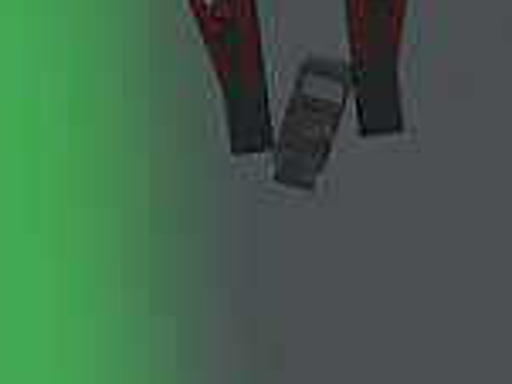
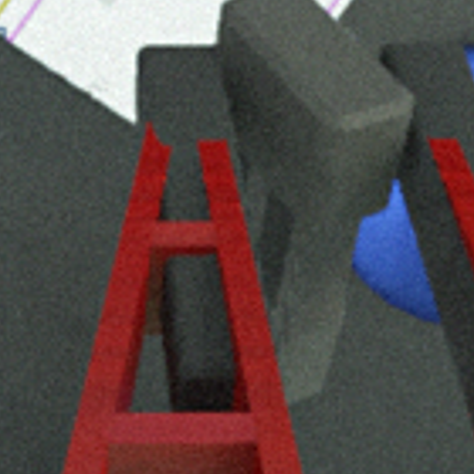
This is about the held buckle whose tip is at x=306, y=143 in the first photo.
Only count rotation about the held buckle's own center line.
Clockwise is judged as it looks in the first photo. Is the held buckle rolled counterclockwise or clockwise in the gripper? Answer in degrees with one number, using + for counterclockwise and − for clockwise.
-24
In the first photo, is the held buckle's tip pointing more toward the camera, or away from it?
toward
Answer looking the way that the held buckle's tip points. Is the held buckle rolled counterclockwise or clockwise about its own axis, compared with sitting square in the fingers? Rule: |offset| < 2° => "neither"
counterclockwise
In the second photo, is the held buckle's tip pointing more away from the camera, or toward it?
away
